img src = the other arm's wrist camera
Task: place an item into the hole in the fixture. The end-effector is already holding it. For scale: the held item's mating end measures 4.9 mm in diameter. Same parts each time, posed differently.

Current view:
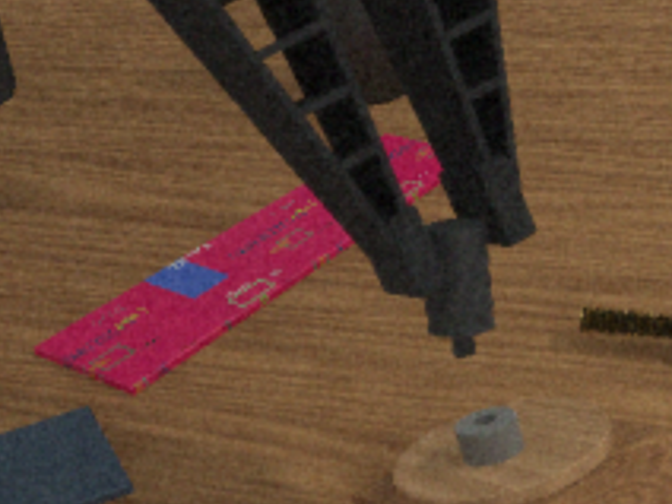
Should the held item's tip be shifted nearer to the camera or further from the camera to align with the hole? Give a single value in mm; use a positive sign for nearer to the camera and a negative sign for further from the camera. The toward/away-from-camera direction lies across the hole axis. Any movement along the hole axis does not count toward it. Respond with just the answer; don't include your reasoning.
-1.1

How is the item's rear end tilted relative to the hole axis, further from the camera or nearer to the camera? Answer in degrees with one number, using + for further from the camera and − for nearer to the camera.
0.1
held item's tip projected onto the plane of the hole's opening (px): (483, 422)

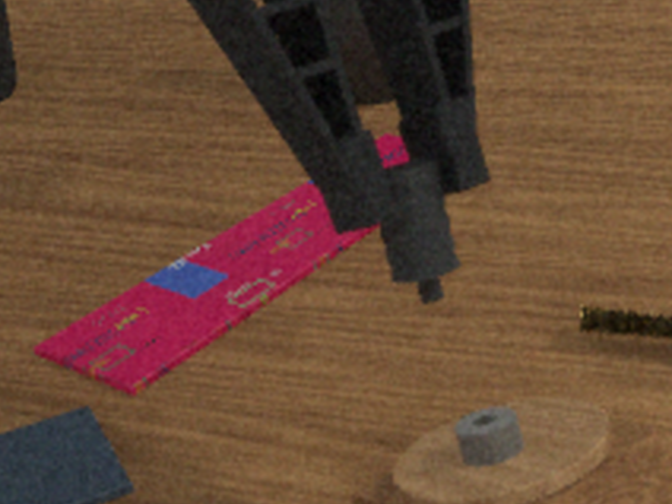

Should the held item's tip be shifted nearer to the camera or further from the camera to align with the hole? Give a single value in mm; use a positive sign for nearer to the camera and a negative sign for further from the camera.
-1.7

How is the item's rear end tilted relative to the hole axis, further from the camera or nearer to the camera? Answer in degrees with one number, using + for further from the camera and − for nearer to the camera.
1.4
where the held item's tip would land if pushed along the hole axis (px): (469, 427)

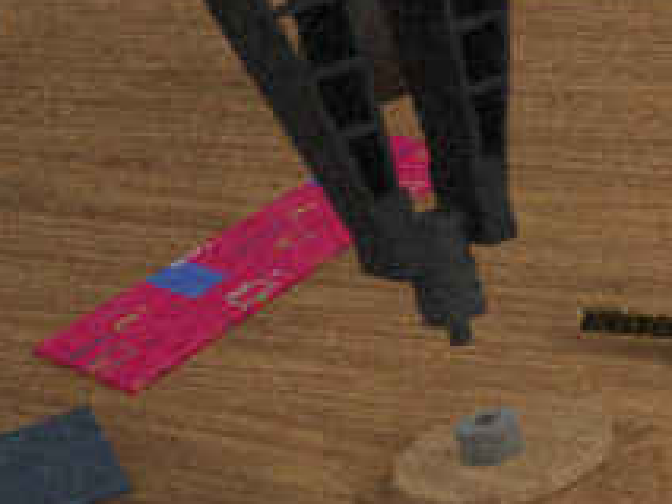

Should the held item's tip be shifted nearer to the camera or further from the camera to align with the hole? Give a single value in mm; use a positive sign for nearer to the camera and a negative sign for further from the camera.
0.0

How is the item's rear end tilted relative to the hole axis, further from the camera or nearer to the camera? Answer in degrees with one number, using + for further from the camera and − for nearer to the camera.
0.0
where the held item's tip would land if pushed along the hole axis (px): (484, 420)

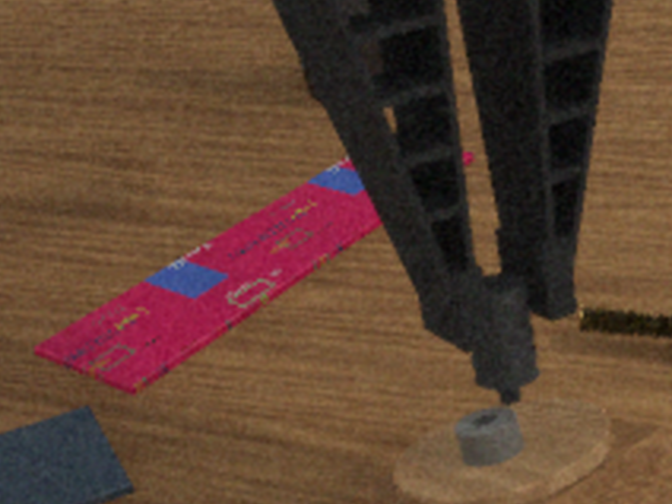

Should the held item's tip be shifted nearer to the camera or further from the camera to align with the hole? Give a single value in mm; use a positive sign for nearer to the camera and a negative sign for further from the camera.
6.2

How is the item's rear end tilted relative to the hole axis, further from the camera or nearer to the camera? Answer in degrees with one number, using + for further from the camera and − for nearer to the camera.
-4.9
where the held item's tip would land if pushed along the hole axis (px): (511, 402)

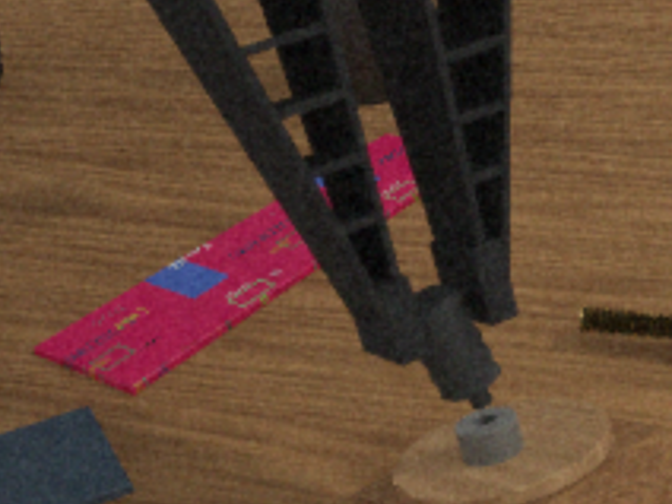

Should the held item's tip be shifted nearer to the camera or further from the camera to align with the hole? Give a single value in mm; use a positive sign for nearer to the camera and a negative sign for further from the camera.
1.2

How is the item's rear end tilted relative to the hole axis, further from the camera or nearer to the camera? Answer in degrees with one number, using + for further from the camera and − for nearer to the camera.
-5.6
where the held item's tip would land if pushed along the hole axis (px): (487, 417)

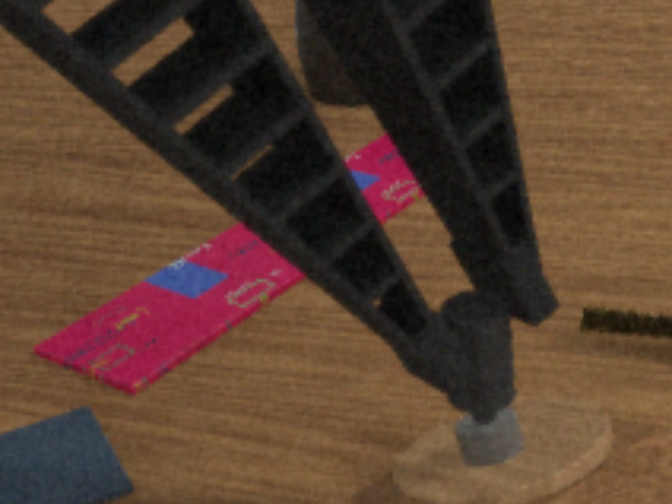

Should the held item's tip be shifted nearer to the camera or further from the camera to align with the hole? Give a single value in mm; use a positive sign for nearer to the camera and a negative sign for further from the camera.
-4.9

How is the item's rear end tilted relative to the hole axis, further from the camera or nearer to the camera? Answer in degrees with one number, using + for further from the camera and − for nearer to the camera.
-17.5
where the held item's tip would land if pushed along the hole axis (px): (486, 428)

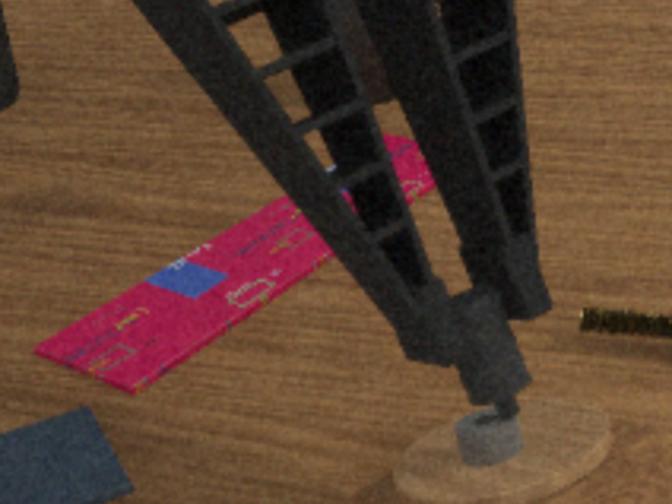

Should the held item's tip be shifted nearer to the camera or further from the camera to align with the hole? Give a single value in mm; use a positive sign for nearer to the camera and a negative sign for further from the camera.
-2.2

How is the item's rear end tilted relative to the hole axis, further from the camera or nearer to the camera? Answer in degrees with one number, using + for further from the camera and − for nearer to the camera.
1.8
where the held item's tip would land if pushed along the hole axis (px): (510, 416)

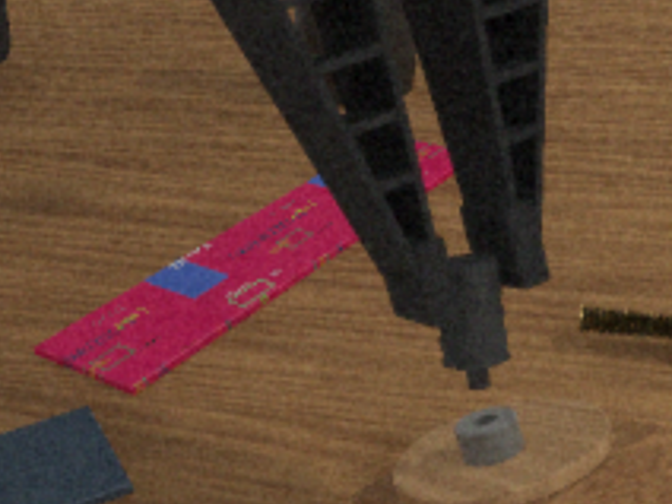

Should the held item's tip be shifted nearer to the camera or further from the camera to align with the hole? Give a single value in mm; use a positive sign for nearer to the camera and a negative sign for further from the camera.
-2.1

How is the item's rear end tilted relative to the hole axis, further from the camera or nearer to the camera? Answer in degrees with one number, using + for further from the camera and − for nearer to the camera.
3.6
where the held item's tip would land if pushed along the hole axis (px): (489, 422)
